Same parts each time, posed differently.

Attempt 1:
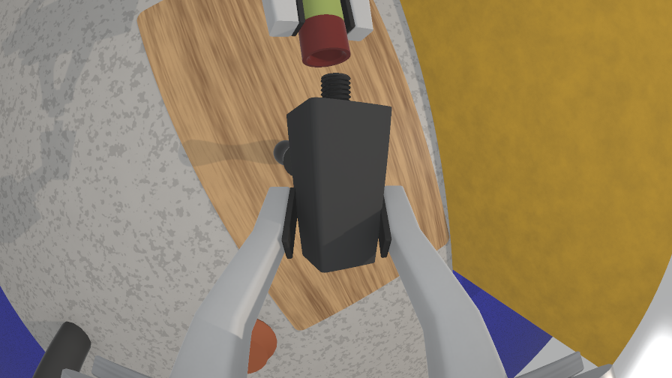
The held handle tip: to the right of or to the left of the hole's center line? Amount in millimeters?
right, 1.9 mm
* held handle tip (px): [335, 77]
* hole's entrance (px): [326, 58]
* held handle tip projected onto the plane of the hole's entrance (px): [332, 60]

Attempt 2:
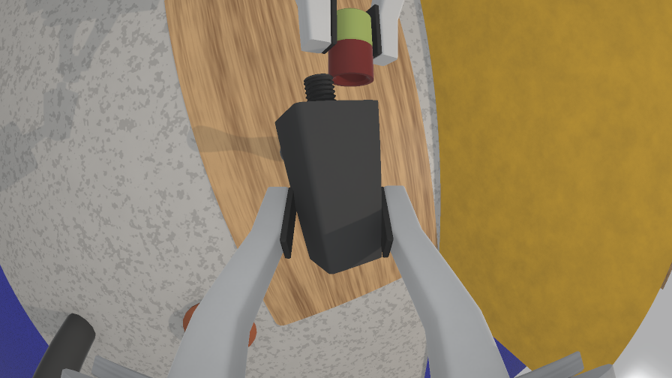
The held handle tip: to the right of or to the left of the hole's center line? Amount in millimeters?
left, 11.1 mm
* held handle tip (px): [318, 78]
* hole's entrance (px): [351, 80]
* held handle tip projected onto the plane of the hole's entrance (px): [318, 75]

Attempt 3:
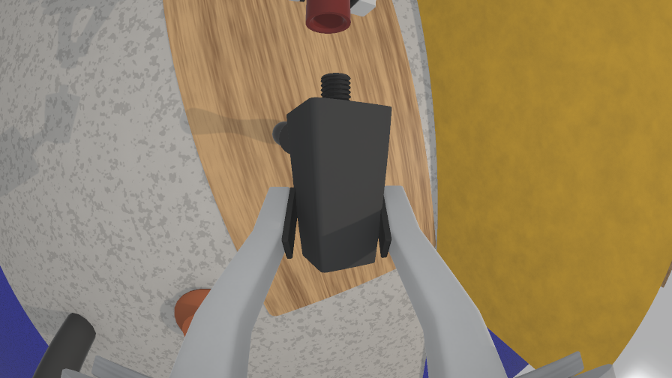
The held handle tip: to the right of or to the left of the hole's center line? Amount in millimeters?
right, 2.4 mm
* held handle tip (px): [335, 77]
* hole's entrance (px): [328, 23]
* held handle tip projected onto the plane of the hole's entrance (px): [335, 23]

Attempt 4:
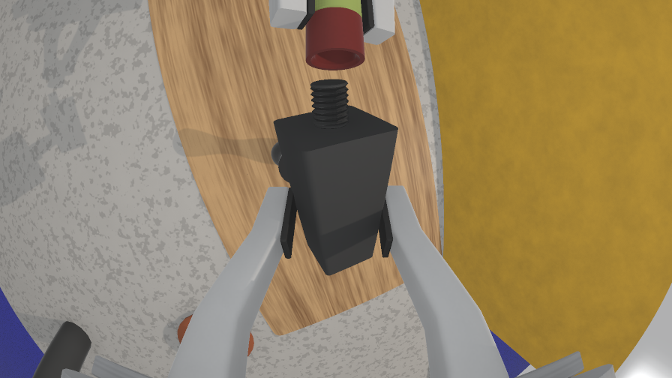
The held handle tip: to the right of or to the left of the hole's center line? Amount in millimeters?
left, 1.9 mm
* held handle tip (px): [328, 82]
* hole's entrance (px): [335, 60]
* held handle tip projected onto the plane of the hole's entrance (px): [328, 58]

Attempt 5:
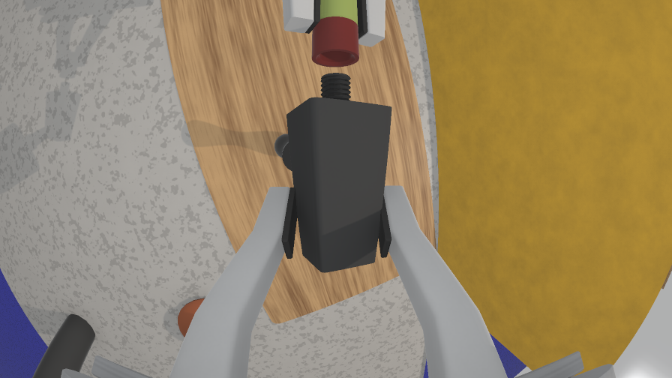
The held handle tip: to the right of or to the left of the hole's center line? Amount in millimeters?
0.0 mm
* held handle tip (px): [335, 77]
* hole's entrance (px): [335, 58]
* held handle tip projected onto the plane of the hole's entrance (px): [335, 58]

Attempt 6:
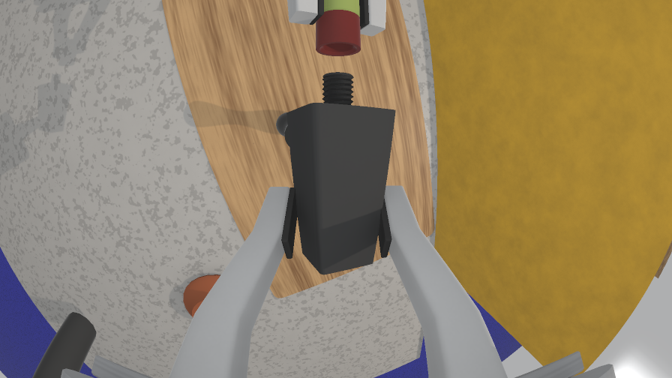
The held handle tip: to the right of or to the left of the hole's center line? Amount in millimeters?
left, 0.2 mm
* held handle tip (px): [338, 75]
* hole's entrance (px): [338, 49]
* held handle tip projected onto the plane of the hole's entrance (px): [337, 41]
